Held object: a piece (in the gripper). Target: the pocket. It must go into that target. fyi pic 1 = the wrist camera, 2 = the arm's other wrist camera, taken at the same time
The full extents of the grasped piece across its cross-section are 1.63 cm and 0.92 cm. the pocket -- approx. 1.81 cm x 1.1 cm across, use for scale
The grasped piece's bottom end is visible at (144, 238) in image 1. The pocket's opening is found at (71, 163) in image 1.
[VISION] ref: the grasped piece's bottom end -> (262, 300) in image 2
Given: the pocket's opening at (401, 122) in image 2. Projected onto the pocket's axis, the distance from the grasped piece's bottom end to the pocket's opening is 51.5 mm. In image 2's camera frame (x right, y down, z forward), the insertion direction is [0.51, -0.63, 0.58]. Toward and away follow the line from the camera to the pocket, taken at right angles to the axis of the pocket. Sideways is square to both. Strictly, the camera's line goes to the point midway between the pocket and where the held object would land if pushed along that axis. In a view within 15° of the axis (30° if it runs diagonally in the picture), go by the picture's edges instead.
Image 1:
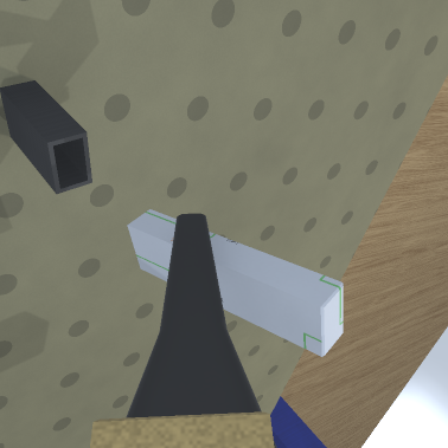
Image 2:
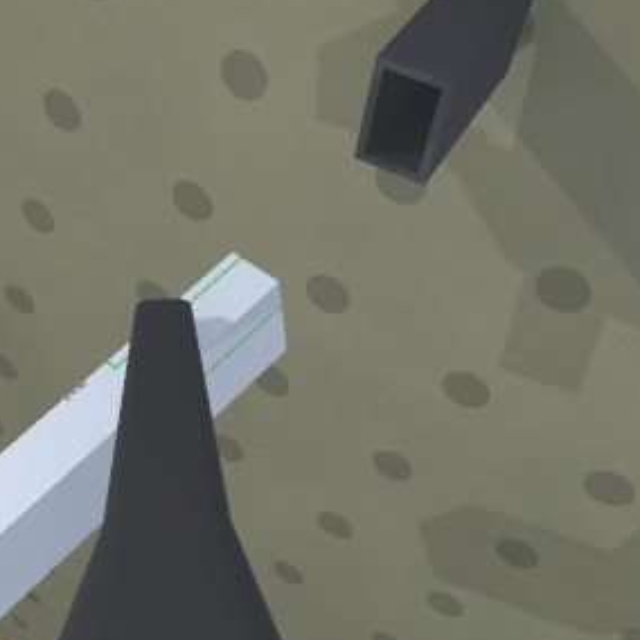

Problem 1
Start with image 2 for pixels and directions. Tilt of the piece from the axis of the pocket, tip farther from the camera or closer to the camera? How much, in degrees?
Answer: closer, 16.6°

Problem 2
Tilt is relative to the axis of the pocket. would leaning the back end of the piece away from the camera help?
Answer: no

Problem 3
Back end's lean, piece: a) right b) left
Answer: b

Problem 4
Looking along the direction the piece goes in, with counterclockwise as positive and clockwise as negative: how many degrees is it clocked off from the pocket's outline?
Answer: 5.6°

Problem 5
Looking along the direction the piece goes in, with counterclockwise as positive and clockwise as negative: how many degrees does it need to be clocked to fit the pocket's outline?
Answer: -5.6°

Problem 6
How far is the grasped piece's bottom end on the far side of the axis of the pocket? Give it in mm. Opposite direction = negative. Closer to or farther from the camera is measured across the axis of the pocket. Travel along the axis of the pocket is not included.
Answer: +3

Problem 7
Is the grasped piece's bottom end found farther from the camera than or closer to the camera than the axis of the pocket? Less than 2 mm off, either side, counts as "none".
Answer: farther
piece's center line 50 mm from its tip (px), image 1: (283, 299)
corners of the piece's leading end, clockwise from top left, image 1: (127, 225), (148, 210), (159, 251), (140, 266)
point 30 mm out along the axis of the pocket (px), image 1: (110, 208)
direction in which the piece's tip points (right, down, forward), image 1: [-0.75, -0.32, 0.58]
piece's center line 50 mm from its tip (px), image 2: (12, 526)
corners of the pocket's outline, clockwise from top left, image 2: (383, 67), (442, 89), (417, 174), (363, 153)
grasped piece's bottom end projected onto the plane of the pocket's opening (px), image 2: (397, 135)
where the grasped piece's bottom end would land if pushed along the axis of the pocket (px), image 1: (70, 157)
